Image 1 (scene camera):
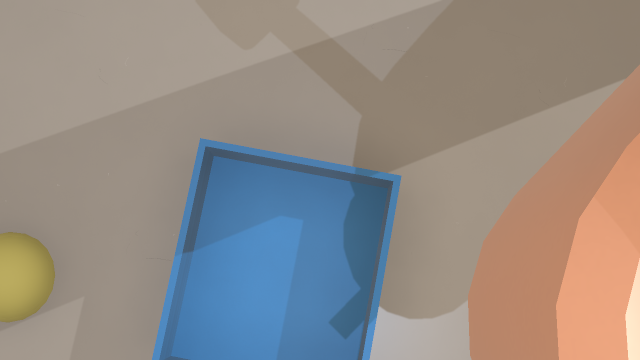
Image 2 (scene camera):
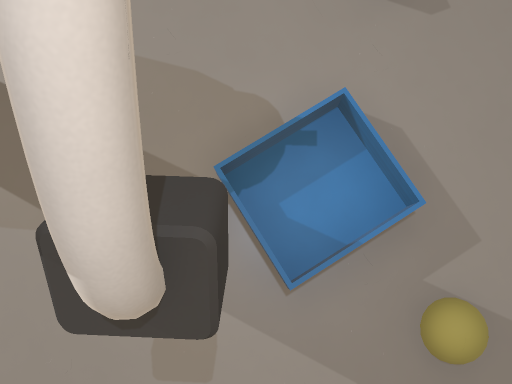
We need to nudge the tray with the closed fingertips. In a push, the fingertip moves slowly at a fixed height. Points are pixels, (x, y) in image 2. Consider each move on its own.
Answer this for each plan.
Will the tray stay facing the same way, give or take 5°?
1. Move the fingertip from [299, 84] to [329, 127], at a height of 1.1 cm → No
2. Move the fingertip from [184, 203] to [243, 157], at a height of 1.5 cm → No
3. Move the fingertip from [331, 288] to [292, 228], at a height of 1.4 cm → No
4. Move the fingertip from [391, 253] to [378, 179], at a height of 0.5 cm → No
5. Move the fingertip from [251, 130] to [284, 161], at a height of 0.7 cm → Yes
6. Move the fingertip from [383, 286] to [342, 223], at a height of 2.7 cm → Yes
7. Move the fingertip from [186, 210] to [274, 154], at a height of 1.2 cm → No
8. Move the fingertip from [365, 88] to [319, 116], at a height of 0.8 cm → No
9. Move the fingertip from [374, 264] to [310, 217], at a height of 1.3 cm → No
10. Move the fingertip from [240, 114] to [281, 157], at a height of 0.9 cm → Yes
